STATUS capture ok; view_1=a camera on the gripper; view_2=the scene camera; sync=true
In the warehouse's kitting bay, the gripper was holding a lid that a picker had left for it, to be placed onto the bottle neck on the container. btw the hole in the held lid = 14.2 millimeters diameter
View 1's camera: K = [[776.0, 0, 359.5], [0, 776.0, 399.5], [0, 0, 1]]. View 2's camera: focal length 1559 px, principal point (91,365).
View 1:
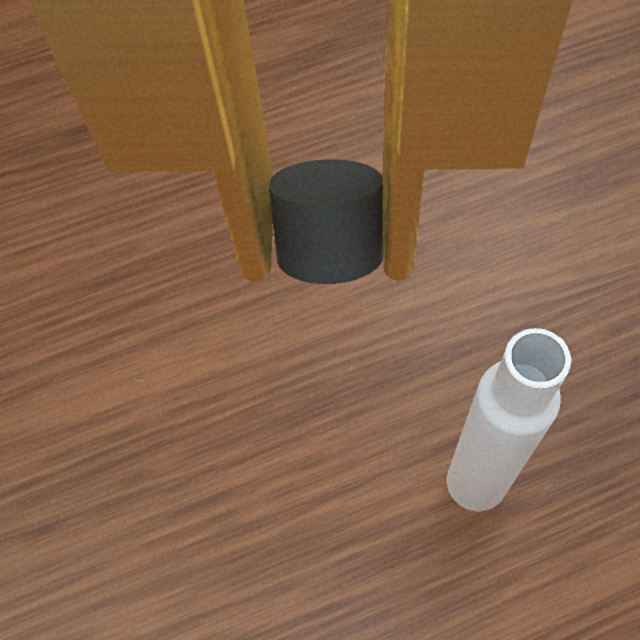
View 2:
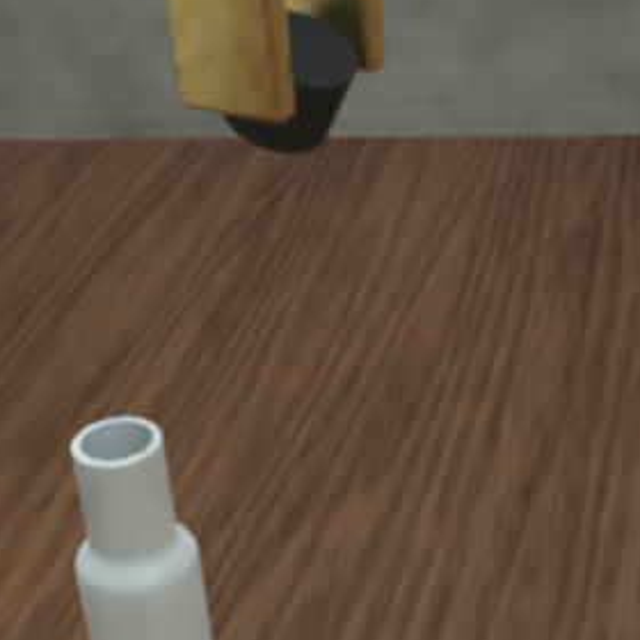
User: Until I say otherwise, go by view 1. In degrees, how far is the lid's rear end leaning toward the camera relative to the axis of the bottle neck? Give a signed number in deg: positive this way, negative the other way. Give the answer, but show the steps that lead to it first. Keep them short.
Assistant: If it were straight, the lid would be seen about 32° from end-on
It's seen about 62° from end-on
Its rear end leans 62 - 32 = 30° away from the camera, so its bottom points toward the camera
Answer: -30
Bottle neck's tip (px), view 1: (538,357)
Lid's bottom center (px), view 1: (330,258)
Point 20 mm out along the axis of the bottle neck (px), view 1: (561,310)
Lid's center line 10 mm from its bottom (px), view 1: (327,199)
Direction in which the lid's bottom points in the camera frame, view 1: [0.03, 0.78, 0.62]
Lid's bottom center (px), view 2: (273,115)
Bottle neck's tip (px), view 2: (116,440)
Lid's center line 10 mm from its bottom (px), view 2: (294,64)
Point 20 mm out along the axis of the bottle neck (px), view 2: (95,320)
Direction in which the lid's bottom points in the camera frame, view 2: [-0.23, 0.64, 0.73]
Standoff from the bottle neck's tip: 35.8 mm
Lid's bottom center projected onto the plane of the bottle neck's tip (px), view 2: (295,324)
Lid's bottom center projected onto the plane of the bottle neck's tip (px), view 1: (337,352)
